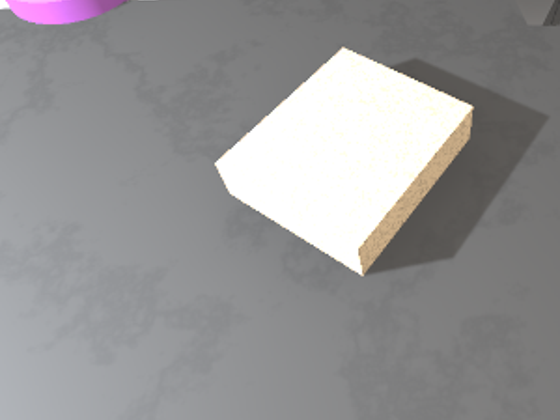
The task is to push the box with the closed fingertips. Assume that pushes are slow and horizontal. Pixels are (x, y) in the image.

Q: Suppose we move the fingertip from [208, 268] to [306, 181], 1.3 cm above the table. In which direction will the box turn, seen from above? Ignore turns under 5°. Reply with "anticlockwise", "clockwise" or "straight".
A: straight
